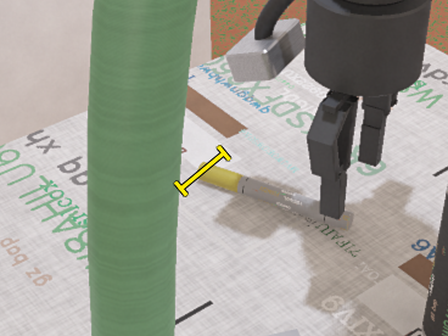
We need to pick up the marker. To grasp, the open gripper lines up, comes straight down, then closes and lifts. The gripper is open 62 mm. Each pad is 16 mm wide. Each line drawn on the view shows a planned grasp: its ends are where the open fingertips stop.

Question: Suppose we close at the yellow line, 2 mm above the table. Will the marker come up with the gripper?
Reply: Yes.
